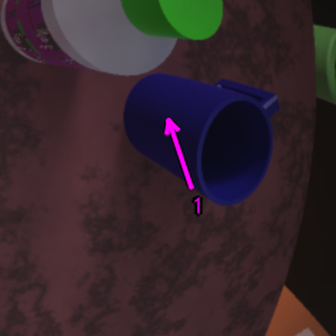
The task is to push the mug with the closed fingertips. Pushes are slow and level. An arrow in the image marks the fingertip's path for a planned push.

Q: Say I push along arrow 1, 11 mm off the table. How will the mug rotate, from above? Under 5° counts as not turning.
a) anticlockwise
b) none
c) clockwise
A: c
